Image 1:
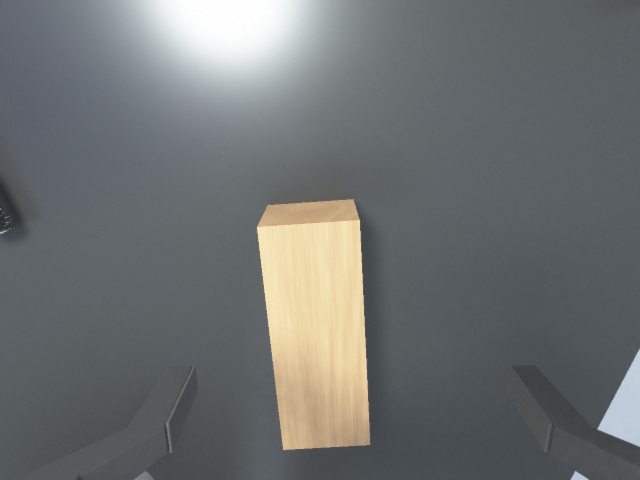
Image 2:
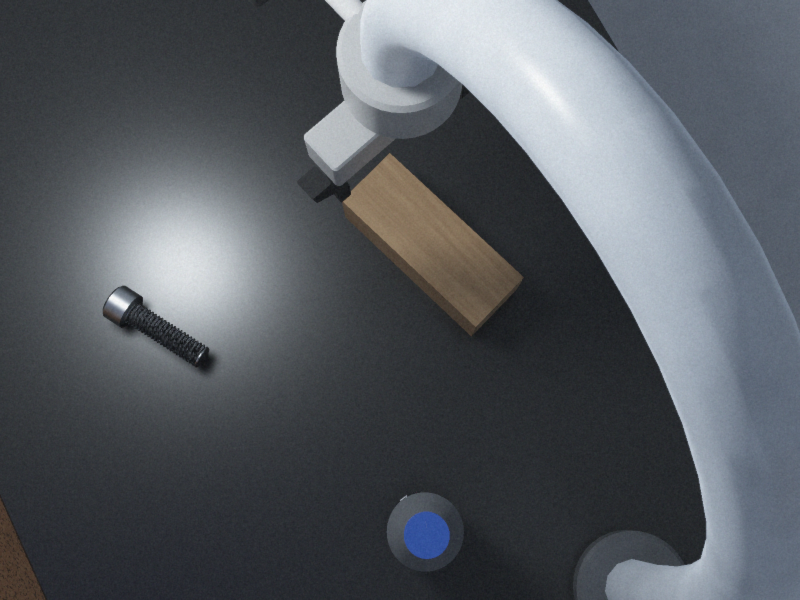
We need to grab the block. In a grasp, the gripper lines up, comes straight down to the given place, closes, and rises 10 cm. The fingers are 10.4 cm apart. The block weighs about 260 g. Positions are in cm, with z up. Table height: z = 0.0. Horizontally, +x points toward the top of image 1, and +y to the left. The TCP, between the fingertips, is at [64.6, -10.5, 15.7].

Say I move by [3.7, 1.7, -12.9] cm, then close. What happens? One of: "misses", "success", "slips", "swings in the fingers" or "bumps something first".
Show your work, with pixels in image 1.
Open fingertips: [219, 192] and [398, 191]
Their height above the table: 2.8 cm
Way in: clear.
Between the pads: nothing. They close 0.5 cm to the side of it.
Answer: misses
